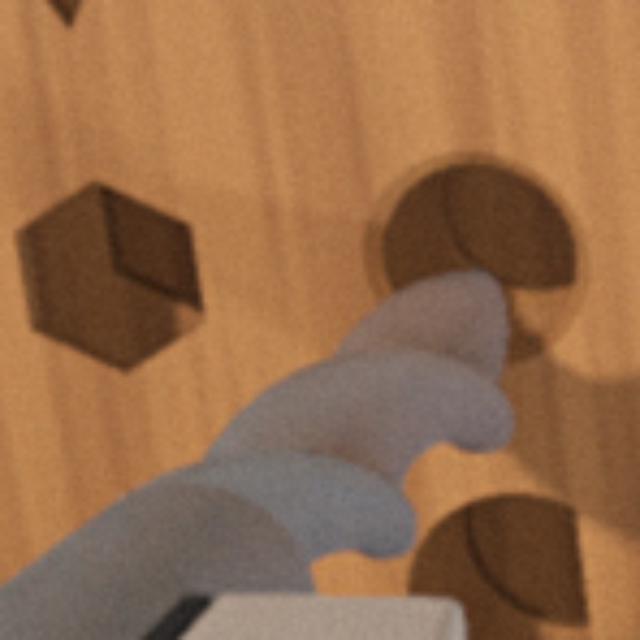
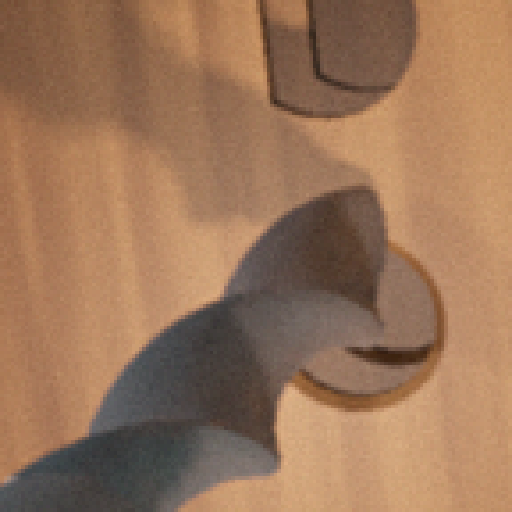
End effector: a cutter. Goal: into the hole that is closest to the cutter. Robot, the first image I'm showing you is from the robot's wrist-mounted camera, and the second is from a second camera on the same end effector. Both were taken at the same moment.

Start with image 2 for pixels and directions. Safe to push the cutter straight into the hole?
Not yet. Tilt the cutter's rear end 3° to the right and 5° toward the top of the picture, pivoting on its leading end. Move the cutter 1 mm to the left and 6 mm toward the bottom of the picture. Then push it straight in.
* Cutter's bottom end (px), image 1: [463, 355]
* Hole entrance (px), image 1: [477, 260]
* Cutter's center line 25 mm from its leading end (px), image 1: [381, 429]
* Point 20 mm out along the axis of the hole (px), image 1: [400, 336]
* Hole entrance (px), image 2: [353, 322]
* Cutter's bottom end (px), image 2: [351, 255]
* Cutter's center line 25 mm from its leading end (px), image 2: [265, 349]
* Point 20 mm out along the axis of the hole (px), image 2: [298, 378]
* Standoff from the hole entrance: 3 mm
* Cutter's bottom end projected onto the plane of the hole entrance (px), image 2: [358, 249]
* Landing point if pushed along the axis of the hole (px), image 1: [472, 345]
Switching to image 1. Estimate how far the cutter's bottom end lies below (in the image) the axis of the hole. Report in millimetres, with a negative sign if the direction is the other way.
6
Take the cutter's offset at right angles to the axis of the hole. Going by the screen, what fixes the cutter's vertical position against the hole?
Bring it higher
